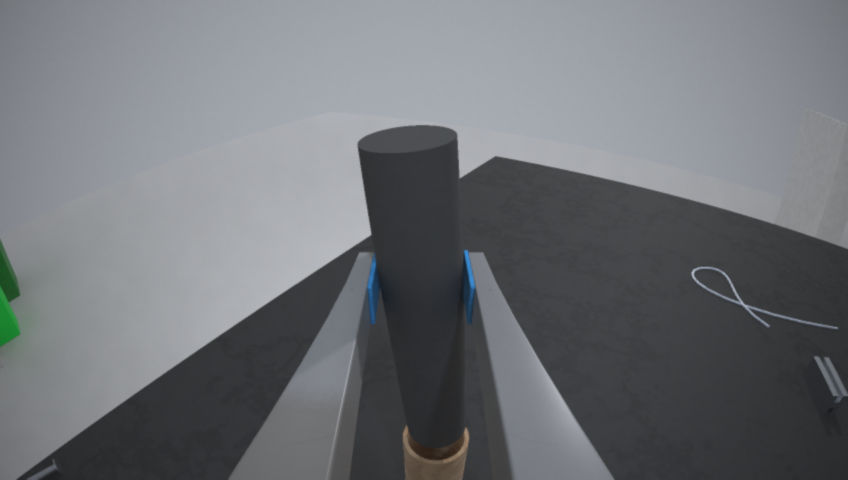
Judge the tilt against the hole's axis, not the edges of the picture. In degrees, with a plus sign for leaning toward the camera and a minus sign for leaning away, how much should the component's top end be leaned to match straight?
-2.0°
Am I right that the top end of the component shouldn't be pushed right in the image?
No
